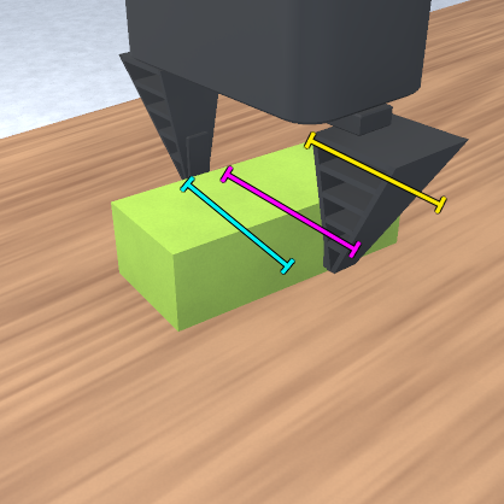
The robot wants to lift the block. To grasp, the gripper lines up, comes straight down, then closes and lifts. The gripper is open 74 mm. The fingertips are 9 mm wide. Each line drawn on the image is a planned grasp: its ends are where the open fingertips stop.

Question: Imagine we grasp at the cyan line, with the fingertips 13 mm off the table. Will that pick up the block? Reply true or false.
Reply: true
